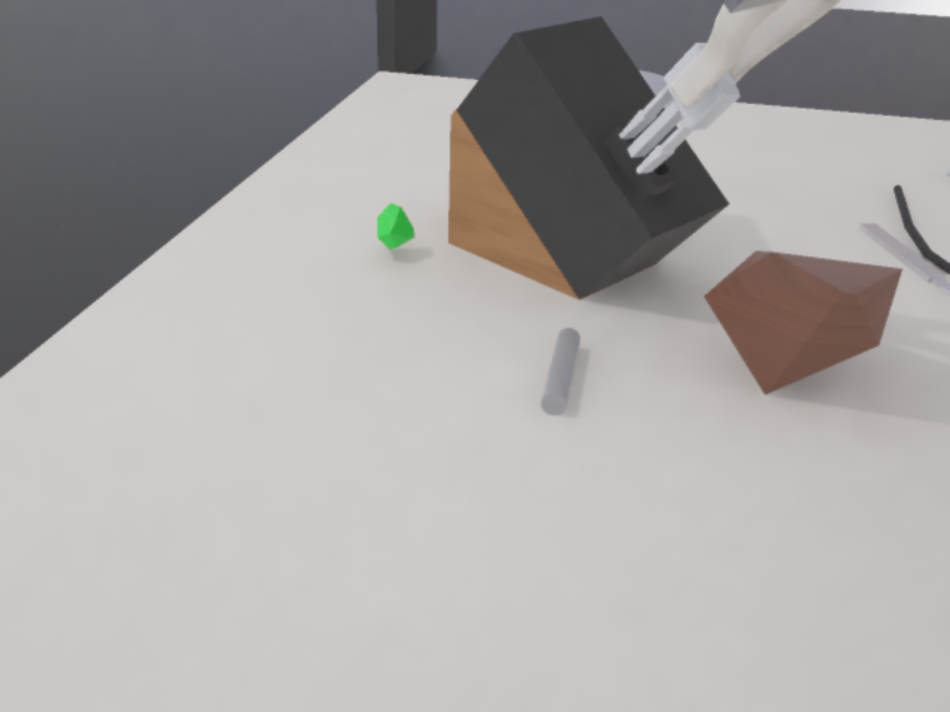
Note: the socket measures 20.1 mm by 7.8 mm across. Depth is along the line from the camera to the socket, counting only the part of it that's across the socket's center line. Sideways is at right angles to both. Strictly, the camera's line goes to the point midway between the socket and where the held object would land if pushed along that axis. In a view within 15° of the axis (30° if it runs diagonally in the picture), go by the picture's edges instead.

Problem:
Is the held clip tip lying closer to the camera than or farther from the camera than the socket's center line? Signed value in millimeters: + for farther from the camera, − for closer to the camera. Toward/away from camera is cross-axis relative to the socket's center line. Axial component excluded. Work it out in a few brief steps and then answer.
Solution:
Tip at (635, 153), socket at (649, 152)
Gap along the axis ≈ 1.2 mm
Pushed straight in, it lands at (633, 155)
Its miss has a component of 13.9 px closer to the camera
Scale that way ≈ 1.6 px/mm
Offset = 13.9 / 1.6 = 8.7 mm
Answer: -8.7
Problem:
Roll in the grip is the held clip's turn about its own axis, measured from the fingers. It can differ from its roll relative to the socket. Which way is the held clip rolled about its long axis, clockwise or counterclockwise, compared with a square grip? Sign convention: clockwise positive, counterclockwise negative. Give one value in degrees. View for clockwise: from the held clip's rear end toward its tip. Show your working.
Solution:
Across its tip, its midline runs from (625, 134) to (644, 172)
Square in the fingers, that would run from (623, 134) to (647, 172)
So it's rolled about 11° clockwise
Answer: 11
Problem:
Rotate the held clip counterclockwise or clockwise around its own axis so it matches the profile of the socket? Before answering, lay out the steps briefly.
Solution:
Across its tip, its midline runs from (625, 134) to (644, 172)
Matched to the socket, that would run from (622, 134) to (647, 172)
So it's rolled about 11° clockwise
Answer: counterclockwise
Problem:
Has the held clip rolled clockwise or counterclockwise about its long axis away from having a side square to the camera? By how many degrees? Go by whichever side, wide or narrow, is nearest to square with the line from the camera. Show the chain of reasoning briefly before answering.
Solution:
Across its tip, its midline runs from (625, 134) to (644, 172)
Square to the camera, that would run from (619, 137) to (651, 169)
So it's rolled about 28° clockwise
Answer: 28 degrees clockwise
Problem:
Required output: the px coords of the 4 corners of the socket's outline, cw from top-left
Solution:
(628, 132), (641, 128), (670, 171), (658, 176)
